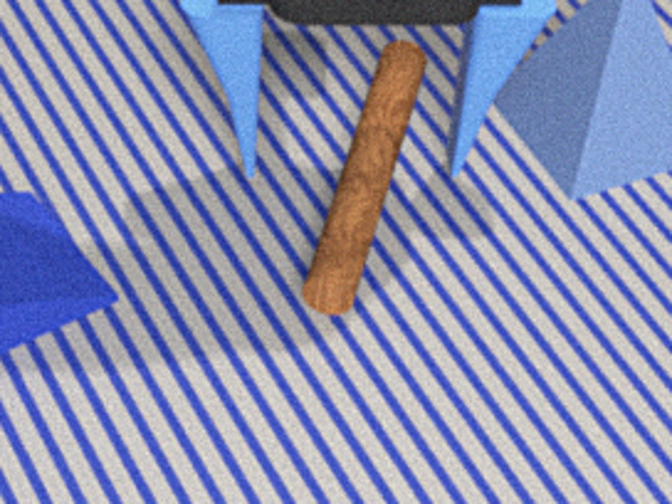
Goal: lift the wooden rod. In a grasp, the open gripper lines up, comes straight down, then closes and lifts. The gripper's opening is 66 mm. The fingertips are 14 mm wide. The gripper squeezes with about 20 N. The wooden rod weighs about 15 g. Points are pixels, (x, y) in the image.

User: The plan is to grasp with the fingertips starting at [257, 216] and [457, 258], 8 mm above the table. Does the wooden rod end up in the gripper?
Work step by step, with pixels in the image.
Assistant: Way in: clear.
The fingers overlap it by 8 mm from their tips.
Width at the pads: 16 mm
Once gripped, the pads press on it about 5° from head-on.
Weight: about 15 g
Center of mass: [368, 170], 32 mm horizontally from the middle of where it's gripped
The pads can hold that.
Answer: Yes.
